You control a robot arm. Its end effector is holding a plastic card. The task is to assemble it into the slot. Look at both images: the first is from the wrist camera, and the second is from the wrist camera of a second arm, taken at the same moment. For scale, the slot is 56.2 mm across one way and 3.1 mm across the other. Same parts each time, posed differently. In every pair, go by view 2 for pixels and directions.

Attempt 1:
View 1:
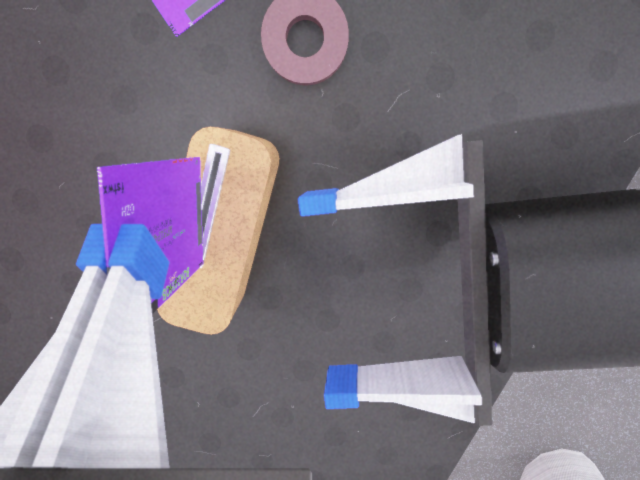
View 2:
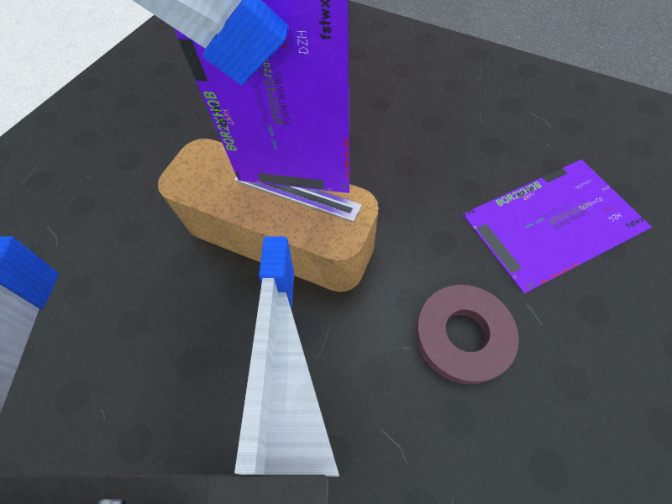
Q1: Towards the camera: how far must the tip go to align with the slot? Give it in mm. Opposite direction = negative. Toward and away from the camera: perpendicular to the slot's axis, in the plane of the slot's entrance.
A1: 2.6

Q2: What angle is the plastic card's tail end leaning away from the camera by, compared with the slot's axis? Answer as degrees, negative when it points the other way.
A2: 0

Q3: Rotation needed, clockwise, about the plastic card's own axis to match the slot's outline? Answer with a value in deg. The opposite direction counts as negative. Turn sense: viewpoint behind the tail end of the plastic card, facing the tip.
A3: 14

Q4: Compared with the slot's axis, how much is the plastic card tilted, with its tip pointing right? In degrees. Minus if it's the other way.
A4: 0
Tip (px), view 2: (293, 186)
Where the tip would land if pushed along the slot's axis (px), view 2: (293, 187)
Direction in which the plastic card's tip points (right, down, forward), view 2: [0.04, 0.46, 0.89]

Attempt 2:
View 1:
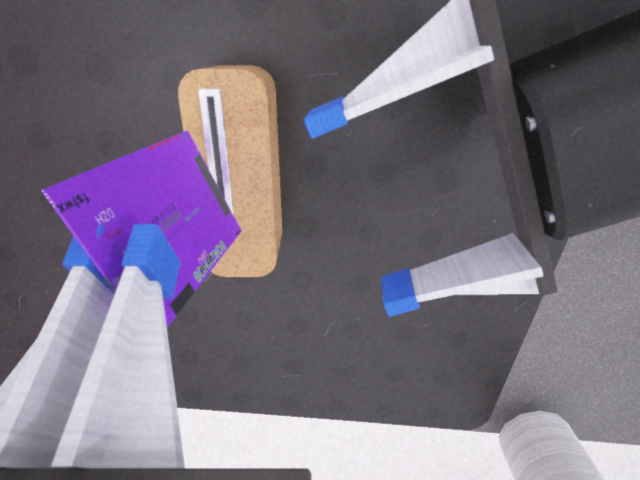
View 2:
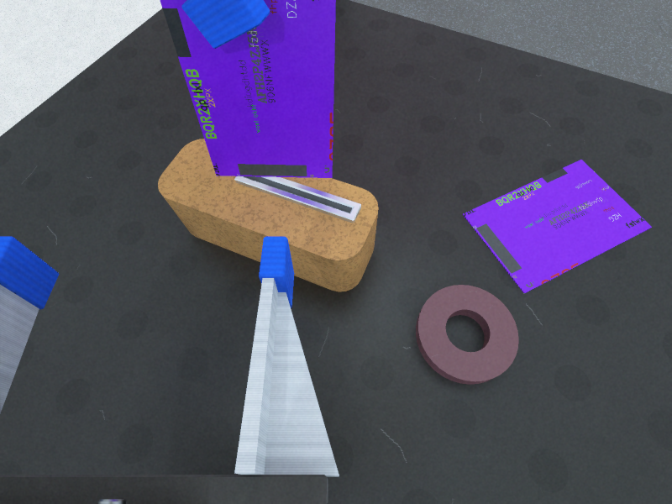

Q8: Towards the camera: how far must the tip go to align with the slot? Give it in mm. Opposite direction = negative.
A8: 7.3

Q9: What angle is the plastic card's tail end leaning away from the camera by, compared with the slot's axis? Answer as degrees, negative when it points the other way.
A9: 6

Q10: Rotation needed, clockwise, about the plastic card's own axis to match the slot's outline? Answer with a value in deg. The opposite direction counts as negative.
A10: 23

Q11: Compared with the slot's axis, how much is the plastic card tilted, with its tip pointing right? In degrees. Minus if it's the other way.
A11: -5
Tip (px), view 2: (274, 176)
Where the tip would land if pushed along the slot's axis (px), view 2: (276, 182)
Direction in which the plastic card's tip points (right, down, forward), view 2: [-0.02, 0.57, 0.82]
